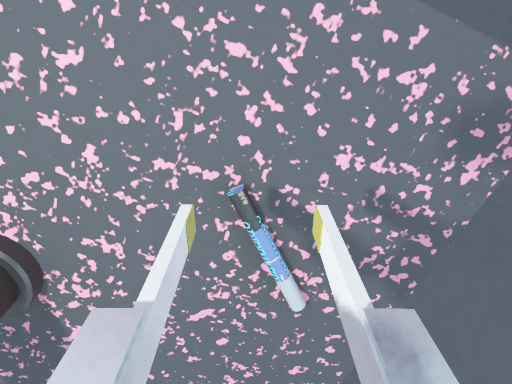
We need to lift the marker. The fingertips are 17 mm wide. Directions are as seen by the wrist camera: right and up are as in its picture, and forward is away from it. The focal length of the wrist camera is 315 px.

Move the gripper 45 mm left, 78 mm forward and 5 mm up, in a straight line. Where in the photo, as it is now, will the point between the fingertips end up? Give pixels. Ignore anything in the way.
(196, 202)

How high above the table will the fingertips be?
27 mm

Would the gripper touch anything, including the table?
No
